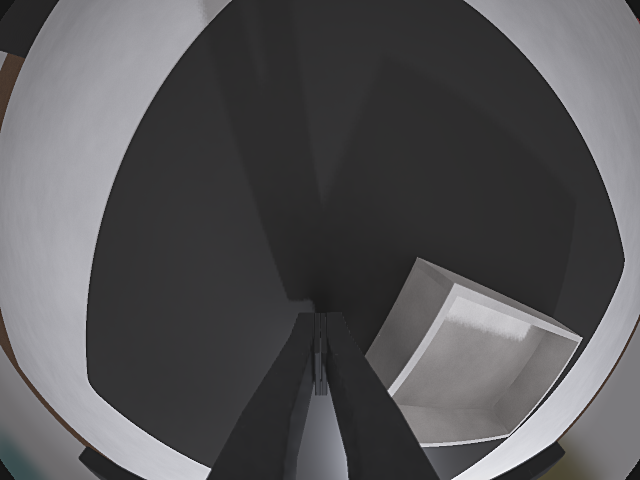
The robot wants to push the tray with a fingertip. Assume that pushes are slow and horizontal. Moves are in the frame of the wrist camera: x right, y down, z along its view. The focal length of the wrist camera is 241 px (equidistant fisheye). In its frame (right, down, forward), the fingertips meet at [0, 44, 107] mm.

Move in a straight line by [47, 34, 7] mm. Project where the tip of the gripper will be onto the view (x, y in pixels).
[403, 379]

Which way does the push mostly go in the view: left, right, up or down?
right

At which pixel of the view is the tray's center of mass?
[478, 370]

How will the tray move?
It slides, and turns counterclockwise by about 10° (seen from above).
